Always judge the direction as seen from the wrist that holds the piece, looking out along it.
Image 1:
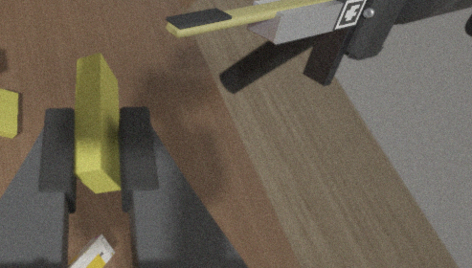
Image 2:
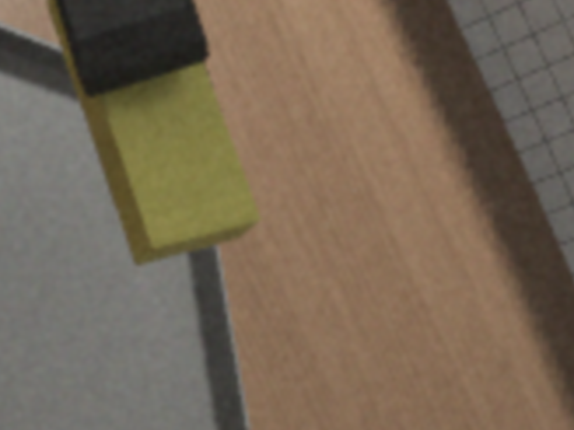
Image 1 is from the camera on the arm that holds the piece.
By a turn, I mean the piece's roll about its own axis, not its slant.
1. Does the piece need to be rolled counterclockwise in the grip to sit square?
no
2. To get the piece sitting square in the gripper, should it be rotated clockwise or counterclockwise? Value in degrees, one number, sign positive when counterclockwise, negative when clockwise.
-23
